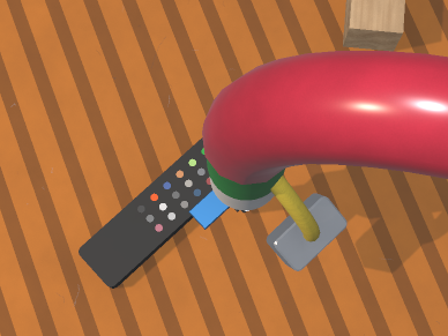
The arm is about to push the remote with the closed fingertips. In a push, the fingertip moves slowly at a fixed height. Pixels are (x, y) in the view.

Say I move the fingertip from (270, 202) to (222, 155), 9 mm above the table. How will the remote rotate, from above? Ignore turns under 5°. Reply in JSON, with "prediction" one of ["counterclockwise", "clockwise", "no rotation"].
{"prediction": "counterclockwise"}
